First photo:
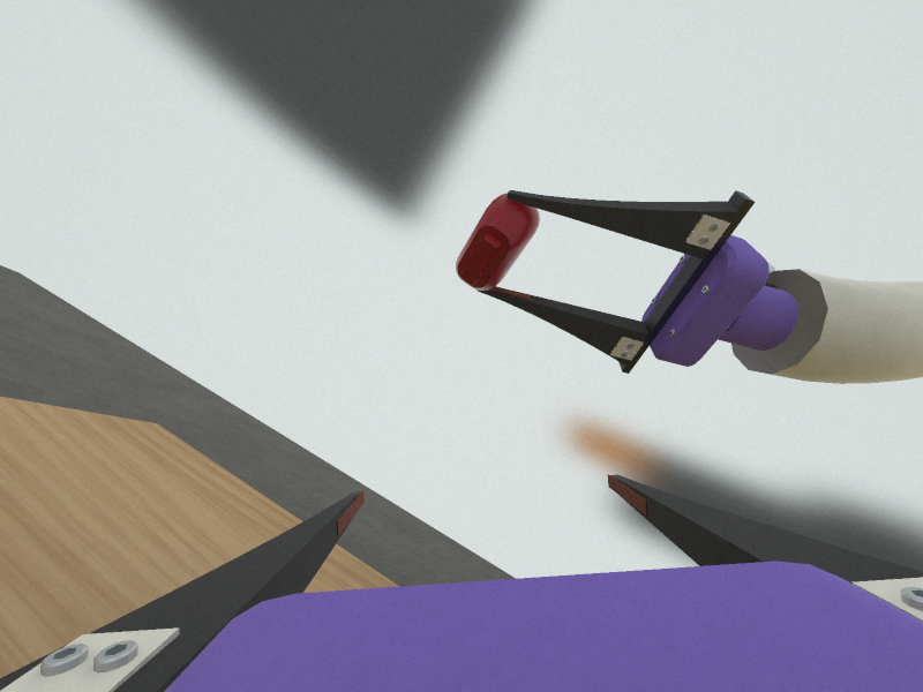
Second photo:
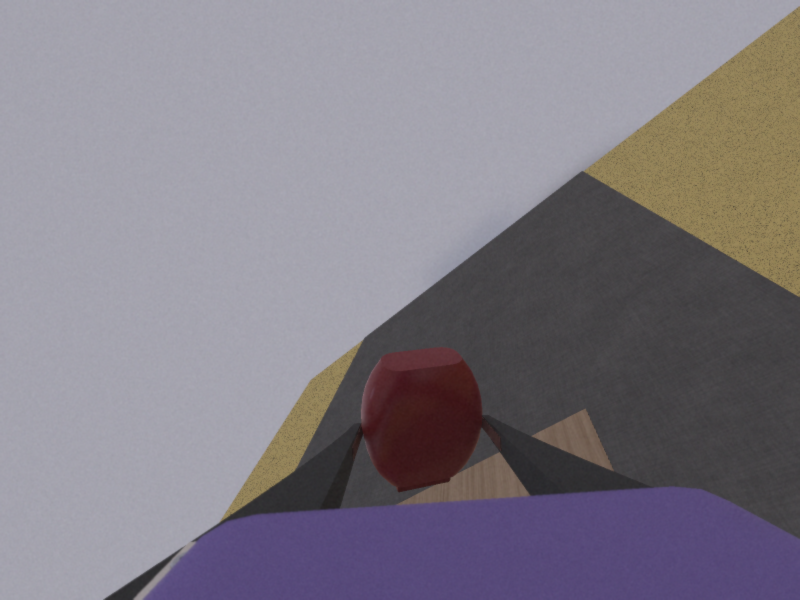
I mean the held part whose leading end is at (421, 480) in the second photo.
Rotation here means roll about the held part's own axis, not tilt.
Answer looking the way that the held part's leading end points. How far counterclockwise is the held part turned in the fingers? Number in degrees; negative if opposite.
12.6
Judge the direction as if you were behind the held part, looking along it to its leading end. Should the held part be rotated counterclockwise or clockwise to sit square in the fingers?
Clockwise
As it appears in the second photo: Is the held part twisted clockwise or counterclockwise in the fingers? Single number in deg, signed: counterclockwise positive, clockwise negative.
12.6
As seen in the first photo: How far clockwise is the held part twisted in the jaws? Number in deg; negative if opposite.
12.6
